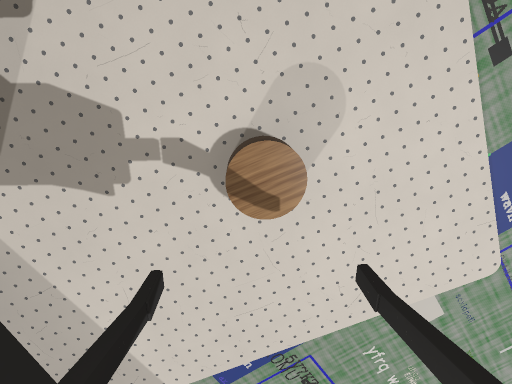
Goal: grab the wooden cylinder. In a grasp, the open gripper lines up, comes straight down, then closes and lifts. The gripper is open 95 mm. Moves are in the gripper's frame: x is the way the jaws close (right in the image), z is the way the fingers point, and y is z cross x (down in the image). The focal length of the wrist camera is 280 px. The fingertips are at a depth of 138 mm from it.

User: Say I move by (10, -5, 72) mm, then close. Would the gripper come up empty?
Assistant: Yes.

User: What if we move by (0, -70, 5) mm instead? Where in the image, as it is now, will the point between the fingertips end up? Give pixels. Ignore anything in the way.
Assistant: (263, 129)
